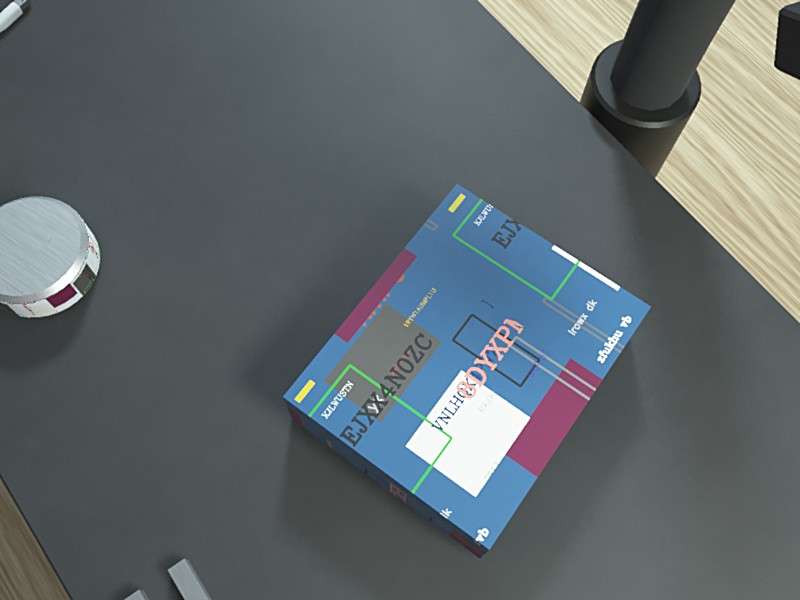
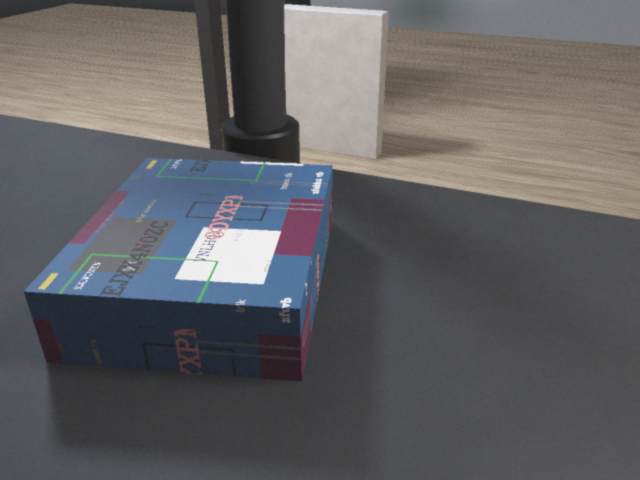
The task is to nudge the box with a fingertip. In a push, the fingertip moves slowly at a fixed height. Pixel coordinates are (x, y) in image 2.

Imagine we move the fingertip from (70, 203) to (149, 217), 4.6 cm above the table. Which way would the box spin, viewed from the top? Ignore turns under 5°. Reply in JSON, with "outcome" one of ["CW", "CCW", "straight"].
{"outcome": "straight"}
